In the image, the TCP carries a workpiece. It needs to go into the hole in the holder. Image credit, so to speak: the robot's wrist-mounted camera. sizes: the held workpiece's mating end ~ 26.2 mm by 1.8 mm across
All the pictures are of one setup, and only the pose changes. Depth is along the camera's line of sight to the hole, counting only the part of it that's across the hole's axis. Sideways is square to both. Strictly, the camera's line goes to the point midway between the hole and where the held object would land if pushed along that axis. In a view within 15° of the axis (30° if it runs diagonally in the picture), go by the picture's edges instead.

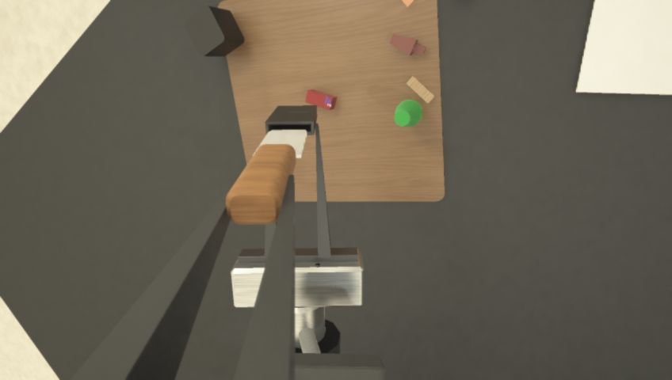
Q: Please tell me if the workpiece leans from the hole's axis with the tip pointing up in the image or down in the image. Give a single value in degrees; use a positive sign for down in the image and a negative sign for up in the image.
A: 0.0
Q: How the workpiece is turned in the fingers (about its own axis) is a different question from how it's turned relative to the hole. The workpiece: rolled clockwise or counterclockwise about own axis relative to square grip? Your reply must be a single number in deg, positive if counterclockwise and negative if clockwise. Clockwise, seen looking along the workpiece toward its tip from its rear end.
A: 0.0
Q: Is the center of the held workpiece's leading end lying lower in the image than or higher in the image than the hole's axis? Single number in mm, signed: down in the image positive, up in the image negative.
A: 0.0
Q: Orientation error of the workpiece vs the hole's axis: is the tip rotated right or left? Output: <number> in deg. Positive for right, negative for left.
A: 0.0

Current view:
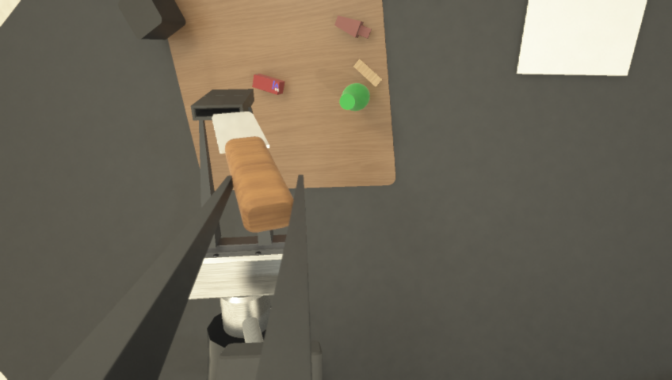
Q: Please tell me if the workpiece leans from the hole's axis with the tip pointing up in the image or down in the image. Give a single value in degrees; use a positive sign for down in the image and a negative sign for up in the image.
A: -5.8
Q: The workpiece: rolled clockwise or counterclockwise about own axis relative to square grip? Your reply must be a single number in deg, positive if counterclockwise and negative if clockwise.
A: -1.4
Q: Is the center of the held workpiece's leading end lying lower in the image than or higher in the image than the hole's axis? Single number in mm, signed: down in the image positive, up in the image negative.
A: -0.5
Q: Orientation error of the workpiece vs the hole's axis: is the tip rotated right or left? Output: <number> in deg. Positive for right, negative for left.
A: -14.5

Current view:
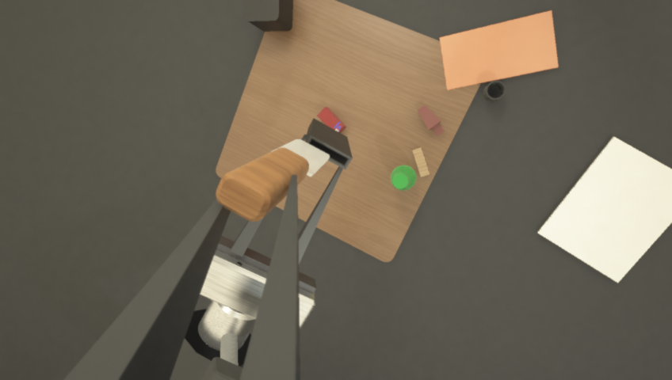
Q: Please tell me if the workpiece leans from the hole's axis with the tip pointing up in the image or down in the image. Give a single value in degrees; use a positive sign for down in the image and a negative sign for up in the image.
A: 5.6
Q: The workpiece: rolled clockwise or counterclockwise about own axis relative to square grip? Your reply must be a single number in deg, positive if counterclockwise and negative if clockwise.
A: -27.6
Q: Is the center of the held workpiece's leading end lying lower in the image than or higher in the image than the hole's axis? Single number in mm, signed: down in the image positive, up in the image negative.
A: -4.4
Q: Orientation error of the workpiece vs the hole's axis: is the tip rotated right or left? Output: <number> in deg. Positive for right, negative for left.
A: 10.4

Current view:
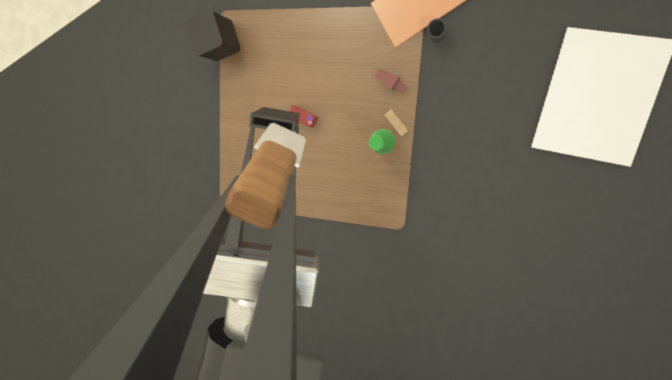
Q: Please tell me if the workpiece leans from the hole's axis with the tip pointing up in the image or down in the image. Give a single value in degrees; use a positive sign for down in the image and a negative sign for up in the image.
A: -5.2
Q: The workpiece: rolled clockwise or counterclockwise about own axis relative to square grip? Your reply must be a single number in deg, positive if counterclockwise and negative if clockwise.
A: -26.2
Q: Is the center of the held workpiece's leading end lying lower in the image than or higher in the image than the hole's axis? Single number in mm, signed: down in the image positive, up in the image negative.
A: 1.5
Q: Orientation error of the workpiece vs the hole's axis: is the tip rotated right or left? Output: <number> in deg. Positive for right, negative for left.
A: 1.7

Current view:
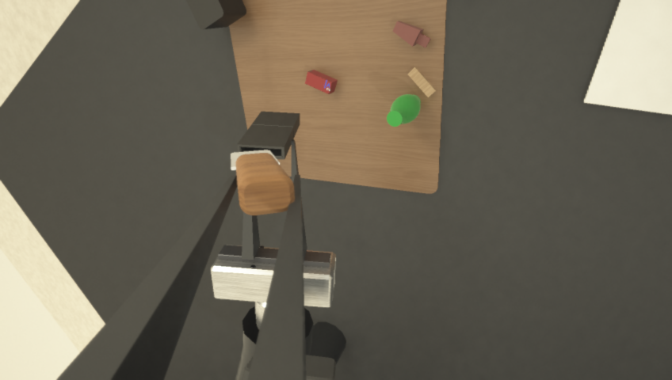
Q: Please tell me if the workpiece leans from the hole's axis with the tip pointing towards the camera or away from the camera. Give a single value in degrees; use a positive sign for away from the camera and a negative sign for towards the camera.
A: 25.8
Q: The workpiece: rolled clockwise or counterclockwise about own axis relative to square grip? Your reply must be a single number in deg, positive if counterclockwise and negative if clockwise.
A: 2.1
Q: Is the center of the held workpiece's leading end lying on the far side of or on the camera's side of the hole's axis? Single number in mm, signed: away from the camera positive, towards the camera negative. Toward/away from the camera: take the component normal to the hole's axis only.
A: -0.8
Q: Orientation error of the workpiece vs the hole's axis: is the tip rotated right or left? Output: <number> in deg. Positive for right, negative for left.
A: -6.7

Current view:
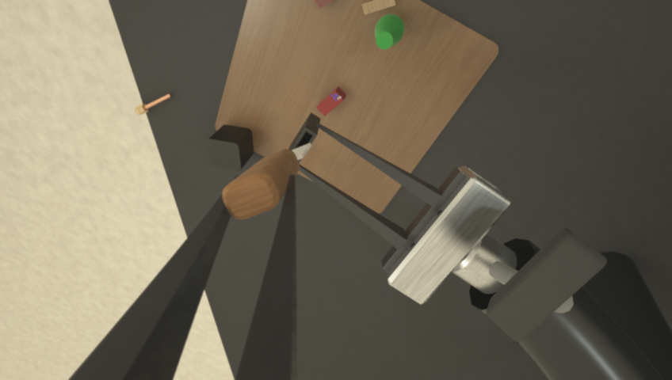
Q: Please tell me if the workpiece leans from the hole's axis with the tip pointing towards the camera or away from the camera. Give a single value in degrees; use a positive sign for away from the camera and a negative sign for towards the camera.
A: 5.1
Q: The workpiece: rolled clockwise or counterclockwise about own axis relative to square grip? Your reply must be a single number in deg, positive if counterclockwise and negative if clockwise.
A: 21.2
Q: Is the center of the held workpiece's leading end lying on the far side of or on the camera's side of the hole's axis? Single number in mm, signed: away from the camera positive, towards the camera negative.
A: -0.7
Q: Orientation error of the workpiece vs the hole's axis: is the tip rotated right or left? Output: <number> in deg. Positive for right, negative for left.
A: 3.9

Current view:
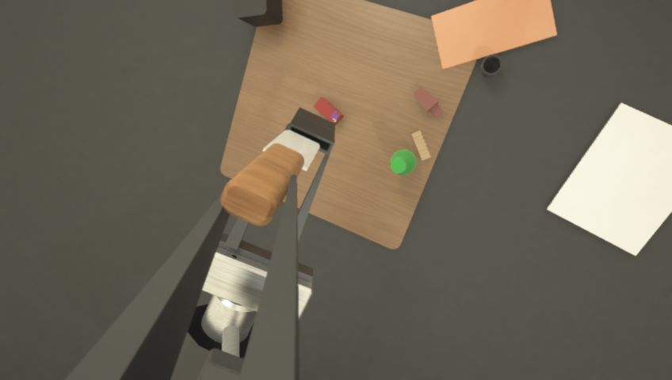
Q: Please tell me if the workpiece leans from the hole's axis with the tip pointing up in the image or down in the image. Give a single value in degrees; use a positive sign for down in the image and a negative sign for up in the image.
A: 2.3
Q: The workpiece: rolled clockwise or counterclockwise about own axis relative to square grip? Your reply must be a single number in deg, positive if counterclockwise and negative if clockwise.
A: -25.0
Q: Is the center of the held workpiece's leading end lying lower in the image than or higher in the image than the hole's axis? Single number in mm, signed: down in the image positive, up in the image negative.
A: -2.2
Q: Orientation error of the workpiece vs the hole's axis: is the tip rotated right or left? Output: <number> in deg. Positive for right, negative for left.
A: 4.5

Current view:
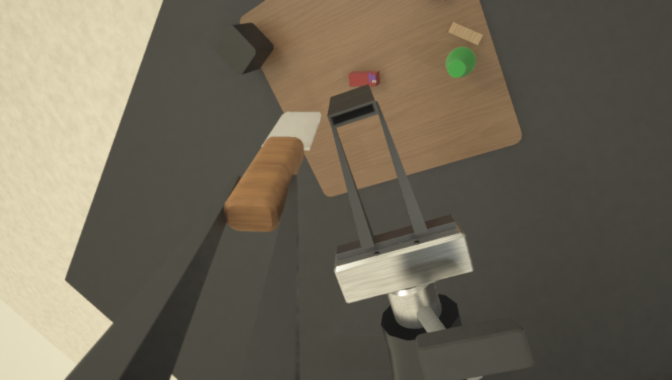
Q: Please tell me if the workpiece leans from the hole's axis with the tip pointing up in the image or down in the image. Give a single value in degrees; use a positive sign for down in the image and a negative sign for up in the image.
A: -4.8
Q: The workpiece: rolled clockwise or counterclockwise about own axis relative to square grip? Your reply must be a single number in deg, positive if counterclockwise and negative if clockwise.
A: 0.3
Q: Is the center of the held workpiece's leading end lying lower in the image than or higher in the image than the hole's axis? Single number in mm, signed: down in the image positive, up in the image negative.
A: -2.1
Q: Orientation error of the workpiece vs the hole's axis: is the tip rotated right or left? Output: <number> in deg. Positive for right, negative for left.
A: 3.6
